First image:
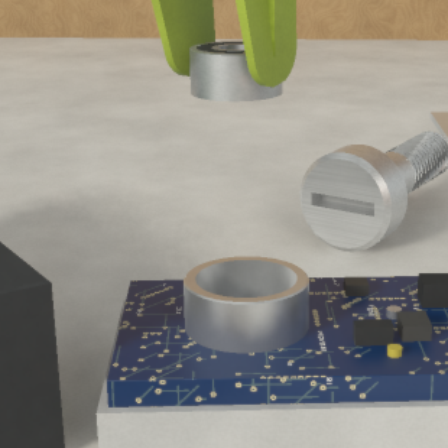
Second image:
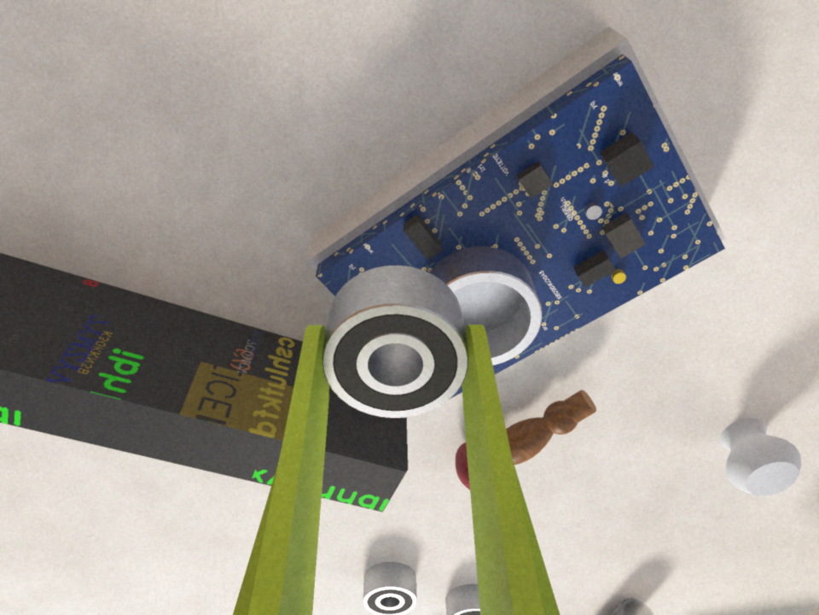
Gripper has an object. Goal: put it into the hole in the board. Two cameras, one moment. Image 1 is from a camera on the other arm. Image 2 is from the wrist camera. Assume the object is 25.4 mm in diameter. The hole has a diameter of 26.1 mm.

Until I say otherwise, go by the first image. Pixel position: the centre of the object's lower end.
(236, 92)
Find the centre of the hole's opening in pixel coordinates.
(246, 277)
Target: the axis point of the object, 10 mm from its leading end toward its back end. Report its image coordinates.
(236, 56)
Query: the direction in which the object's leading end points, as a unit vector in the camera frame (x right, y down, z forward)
[0.00, 0.94, 0.33]
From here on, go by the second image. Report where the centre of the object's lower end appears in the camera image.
(395, 323)
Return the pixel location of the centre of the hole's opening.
(482, 322)
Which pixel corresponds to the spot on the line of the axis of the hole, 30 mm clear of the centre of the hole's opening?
(498, 398)
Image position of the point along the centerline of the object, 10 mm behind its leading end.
(395, 356)
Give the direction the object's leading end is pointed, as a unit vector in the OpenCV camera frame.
[-0.01, -0.56, 0.83]
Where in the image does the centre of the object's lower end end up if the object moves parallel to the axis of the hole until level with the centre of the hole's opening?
(394, 226)
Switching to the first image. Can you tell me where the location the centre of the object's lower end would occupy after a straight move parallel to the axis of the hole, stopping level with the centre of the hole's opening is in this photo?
(238, 229)
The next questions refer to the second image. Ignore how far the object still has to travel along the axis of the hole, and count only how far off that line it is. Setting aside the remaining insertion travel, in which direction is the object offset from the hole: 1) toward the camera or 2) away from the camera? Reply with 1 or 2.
1
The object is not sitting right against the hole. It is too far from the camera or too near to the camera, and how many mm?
Too near to the camera, by 32 mm.
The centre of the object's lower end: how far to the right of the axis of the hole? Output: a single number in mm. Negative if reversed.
-19
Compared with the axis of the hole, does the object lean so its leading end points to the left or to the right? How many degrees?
0 deg
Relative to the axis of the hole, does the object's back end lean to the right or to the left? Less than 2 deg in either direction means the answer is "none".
none
